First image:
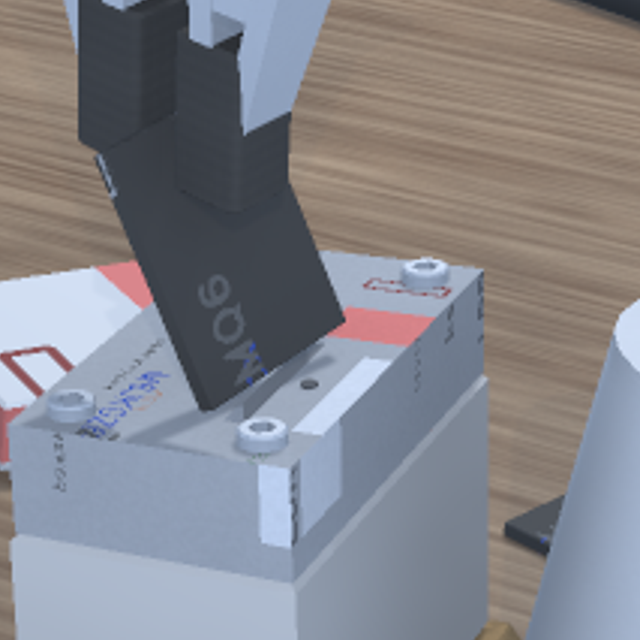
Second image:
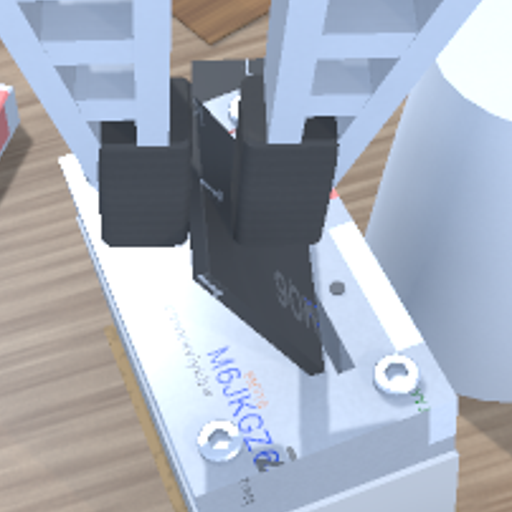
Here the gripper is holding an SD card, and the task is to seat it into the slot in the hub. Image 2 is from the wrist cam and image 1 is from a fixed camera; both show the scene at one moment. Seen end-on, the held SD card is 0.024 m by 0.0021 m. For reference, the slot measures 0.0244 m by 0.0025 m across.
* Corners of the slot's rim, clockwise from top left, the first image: [223, 420], [306, 340], [326, 343], [243, 423]
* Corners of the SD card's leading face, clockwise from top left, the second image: [291, 218], [305, 213], [325, 372], [310, 376]
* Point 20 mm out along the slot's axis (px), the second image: [298, 207]
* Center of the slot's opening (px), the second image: [309, 299]
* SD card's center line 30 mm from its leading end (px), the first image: [176, 129]
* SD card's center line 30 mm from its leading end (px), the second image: [201, 191]
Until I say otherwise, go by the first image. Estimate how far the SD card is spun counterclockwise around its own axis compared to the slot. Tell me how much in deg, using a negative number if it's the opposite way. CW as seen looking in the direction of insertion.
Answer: -18.3
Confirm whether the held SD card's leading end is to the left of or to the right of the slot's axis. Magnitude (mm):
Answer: Left, 0.1 mm
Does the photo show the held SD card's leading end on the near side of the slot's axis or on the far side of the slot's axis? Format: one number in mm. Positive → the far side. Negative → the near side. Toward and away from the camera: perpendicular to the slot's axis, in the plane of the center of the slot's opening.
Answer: 0.0
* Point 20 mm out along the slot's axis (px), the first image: [271, 219]
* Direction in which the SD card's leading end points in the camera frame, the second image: [0.56, 0.37, 0.74]
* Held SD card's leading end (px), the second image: [307, 292]
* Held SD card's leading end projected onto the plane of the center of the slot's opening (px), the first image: [275, 381]
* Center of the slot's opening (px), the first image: [276, 381]
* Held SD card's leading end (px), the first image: [275, 366]
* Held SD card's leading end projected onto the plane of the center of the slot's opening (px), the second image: [308, 300]
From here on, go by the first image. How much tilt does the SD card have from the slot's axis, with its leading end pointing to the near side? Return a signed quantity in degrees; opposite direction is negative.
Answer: 8.7
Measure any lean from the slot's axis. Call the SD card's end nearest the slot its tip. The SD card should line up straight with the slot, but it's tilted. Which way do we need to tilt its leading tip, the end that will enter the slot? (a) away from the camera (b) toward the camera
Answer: a
